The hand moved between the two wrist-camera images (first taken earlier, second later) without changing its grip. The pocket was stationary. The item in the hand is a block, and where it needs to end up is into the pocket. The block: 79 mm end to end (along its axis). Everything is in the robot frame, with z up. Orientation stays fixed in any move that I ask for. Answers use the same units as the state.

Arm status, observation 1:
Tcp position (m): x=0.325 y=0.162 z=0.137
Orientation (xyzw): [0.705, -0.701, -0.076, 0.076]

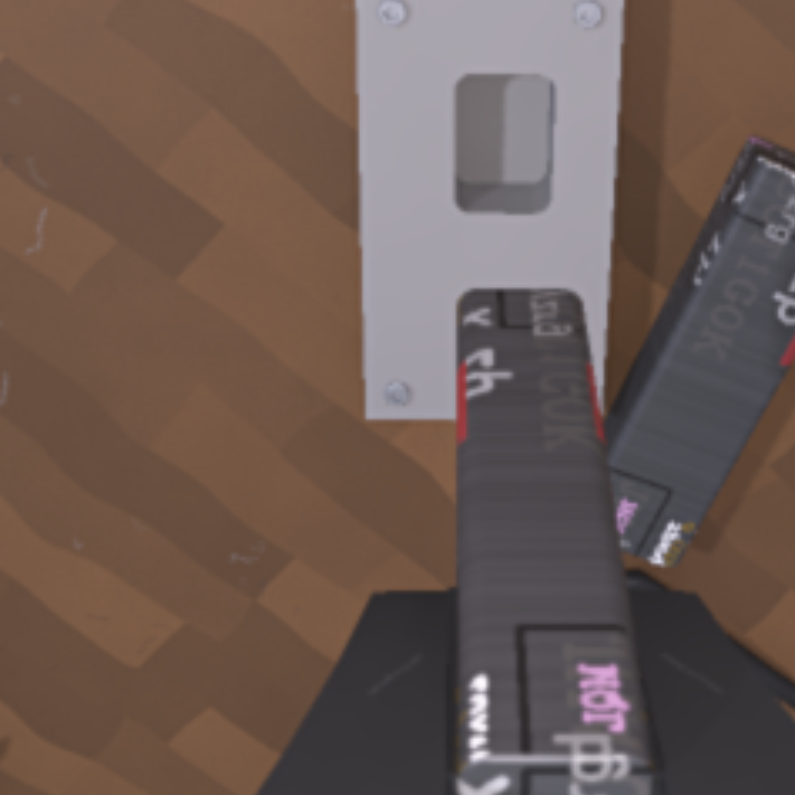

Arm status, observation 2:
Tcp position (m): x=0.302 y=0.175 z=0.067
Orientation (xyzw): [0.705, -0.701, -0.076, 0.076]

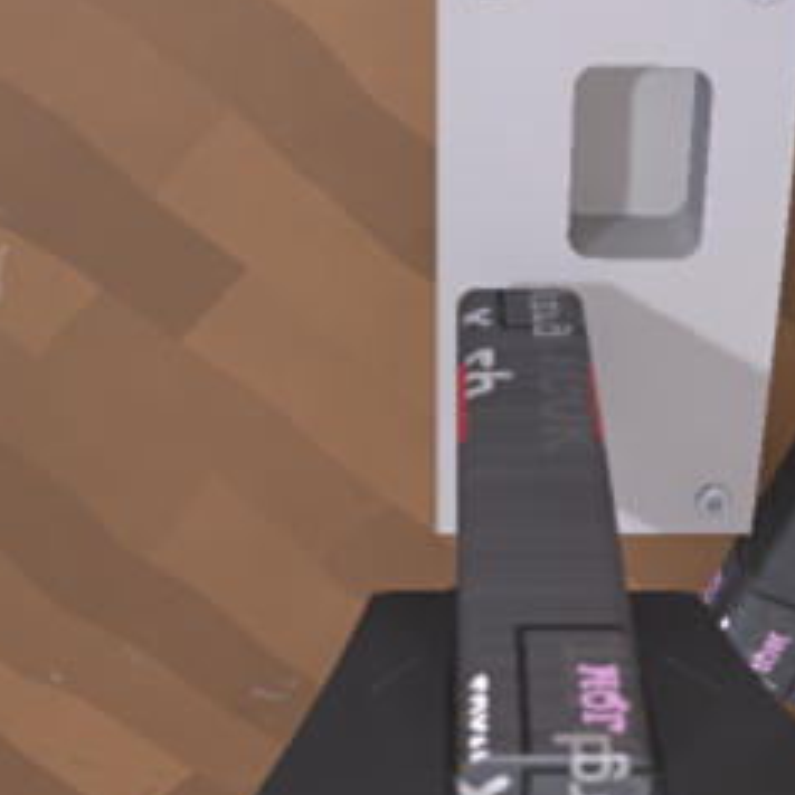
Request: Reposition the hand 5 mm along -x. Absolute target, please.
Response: x=0.297 y=0.175 z=0.067
